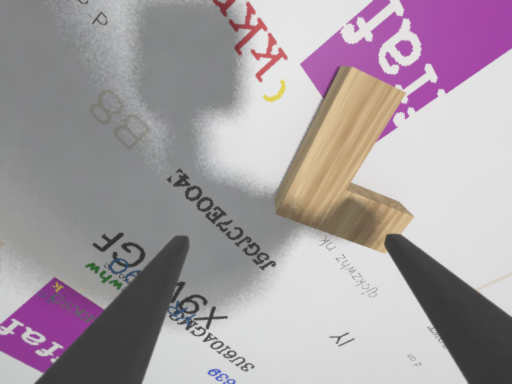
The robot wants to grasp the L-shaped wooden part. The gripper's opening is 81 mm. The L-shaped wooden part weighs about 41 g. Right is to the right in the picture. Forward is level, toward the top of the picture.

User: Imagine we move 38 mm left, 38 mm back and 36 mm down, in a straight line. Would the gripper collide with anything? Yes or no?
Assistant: No

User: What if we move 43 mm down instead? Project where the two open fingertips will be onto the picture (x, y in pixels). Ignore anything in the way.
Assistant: (207, 195) and (352, 193)

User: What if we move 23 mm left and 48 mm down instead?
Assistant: (169, 190) and (309, 189)

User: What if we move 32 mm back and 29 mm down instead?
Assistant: (207, 255) and (350, 254)
